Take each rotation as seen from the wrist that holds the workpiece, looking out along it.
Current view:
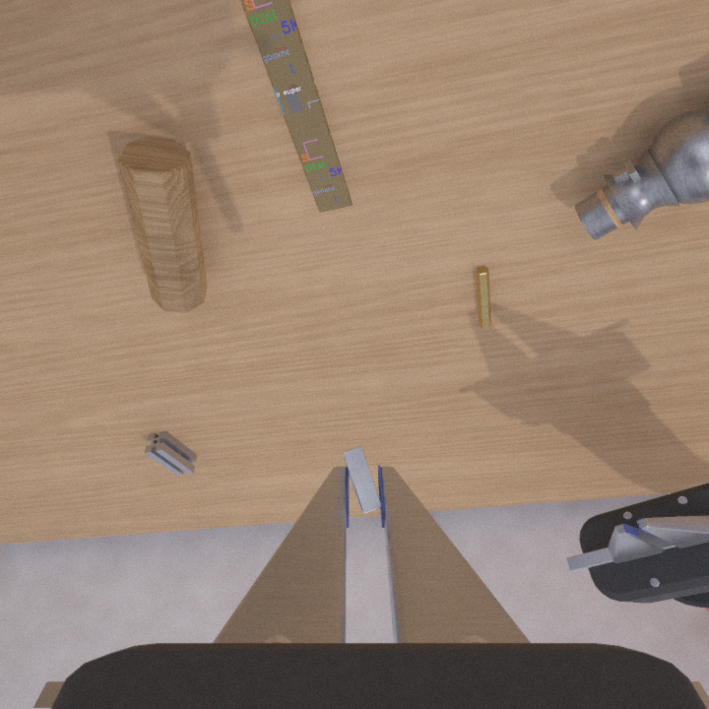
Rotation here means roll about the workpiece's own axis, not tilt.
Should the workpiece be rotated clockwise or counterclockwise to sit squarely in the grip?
clockwise
